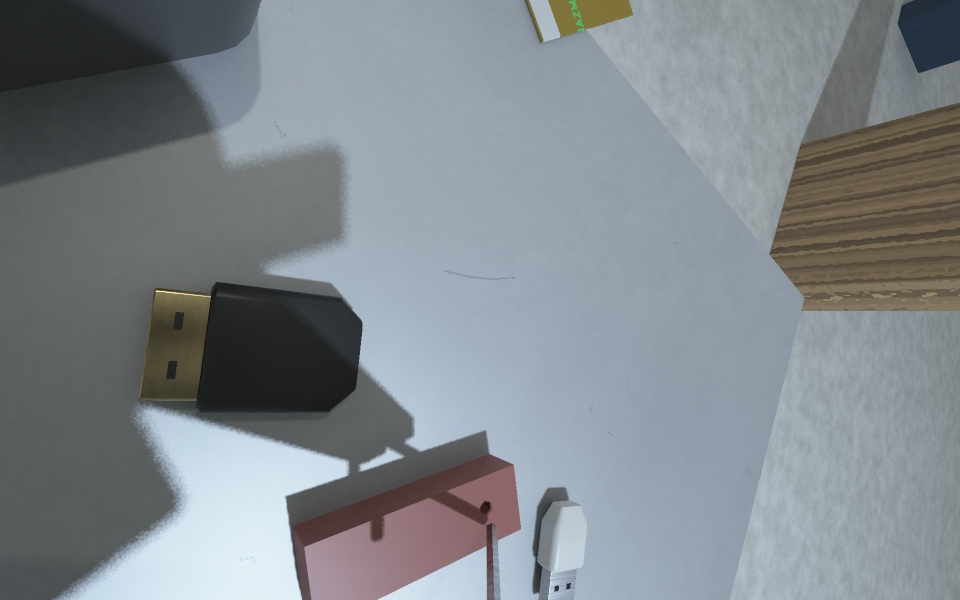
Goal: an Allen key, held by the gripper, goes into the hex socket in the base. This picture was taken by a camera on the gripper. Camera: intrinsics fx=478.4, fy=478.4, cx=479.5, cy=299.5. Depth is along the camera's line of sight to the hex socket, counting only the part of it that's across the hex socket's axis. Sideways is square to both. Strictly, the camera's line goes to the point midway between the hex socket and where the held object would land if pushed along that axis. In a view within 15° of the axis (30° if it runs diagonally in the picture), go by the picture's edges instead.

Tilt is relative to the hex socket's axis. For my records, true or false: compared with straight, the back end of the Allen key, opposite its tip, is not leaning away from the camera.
True
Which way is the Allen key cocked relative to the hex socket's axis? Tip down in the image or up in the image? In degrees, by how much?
23° up
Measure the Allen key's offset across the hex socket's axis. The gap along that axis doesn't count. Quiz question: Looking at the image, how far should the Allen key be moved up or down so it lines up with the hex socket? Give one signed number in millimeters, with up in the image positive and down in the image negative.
+4 mm
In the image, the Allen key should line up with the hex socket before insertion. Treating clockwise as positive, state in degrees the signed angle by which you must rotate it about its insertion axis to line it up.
-9°
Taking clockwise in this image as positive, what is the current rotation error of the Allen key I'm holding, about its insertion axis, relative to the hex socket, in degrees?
+9°
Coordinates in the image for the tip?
x=491, y=528
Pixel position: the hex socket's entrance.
x=486, y=508
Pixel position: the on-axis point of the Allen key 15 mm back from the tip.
x=492, y=560
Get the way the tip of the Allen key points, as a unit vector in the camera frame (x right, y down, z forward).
[0.01, -0.05, 1.00]
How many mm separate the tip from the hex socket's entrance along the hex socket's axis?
3 mm
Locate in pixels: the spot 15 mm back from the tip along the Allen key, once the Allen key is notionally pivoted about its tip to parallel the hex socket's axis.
x=525, y=550
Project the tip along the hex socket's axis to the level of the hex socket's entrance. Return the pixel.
x=486, y=524
